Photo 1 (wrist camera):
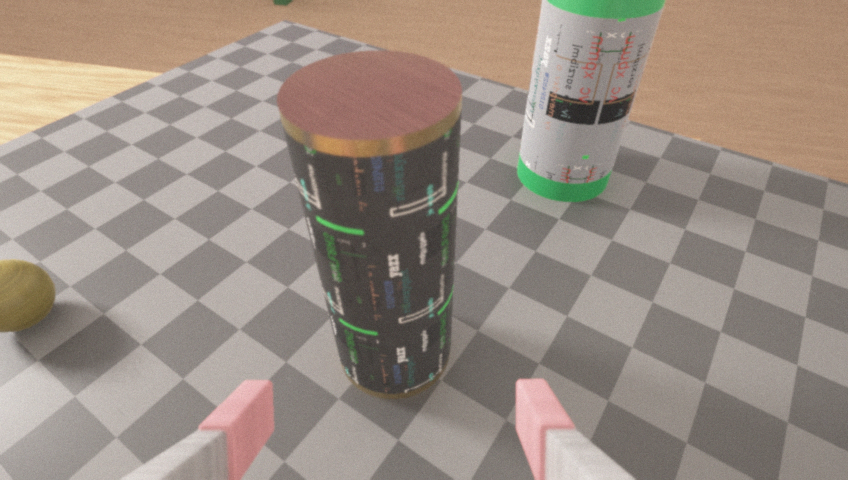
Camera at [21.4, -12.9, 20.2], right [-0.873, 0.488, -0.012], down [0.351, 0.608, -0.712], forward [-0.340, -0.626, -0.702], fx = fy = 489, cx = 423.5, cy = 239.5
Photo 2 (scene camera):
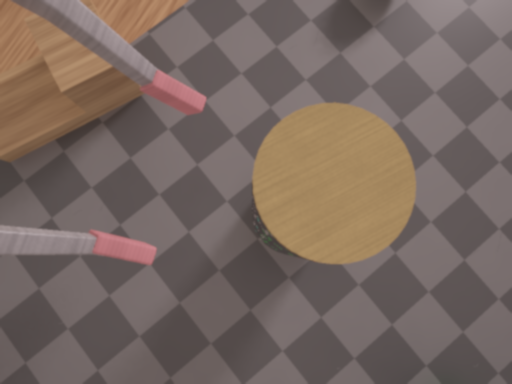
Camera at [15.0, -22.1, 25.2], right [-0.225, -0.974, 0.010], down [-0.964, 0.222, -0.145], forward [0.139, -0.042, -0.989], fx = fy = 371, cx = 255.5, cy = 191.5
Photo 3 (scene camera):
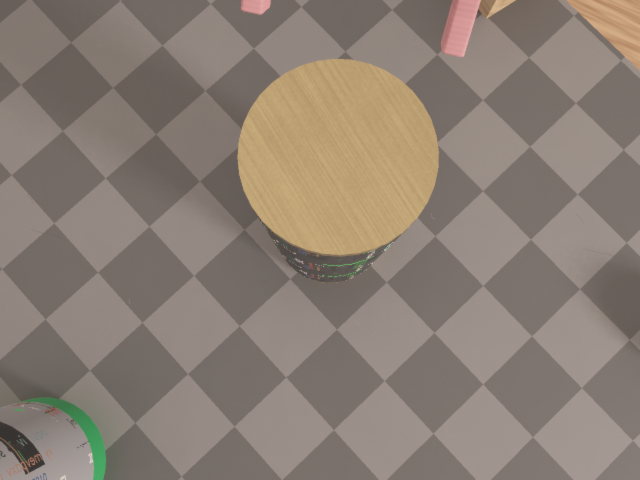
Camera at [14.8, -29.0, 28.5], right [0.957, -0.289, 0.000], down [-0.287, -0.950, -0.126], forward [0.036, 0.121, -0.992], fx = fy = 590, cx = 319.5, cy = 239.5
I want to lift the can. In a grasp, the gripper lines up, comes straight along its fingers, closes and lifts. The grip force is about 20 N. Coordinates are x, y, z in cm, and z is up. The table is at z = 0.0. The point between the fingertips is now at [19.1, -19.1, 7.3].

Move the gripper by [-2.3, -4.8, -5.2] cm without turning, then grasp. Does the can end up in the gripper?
Yes

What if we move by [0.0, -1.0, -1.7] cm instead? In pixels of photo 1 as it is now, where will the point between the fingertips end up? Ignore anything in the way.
[383, 404]

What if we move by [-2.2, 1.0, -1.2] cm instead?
[477, 416]

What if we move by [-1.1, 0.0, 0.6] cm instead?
[427, 377]

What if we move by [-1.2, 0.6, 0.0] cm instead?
[442, 402]

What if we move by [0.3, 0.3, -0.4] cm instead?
[390, 428]

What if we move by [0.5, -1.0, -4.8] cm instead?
[376, 452]

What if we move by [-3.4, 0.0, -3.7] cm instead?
[486, 409]
